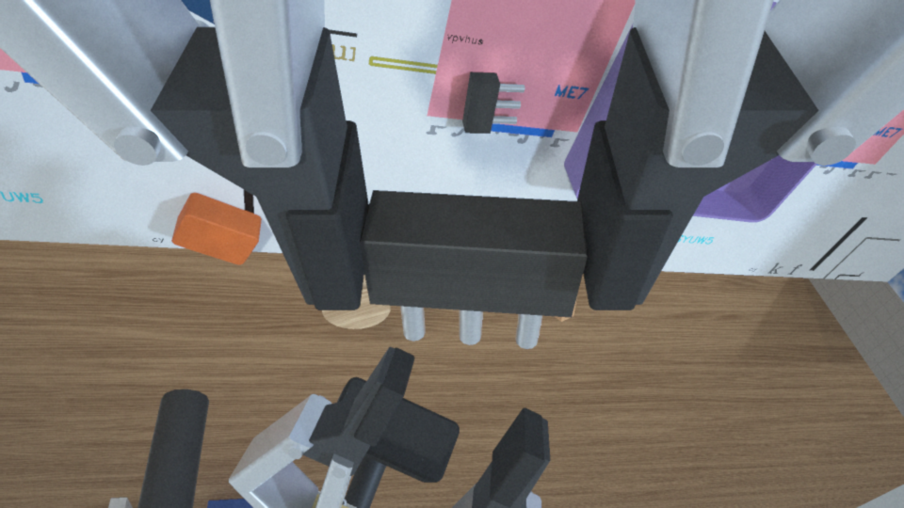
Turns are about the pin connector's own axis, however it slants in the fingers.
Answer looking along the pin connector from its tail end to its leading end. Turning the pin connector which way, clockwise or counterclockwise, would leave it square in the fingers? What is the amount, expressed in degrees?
Counterclockwise, 5 degrees
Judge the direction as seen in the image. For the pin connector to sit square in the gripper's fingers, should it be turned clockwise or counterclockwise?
Counterclockwise
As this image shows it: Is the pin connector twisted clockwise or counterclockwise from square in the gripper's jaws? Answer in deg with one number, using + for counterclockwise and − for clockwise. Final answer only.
-5
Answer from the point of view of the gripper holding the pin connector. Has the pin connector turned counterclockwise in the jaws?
No
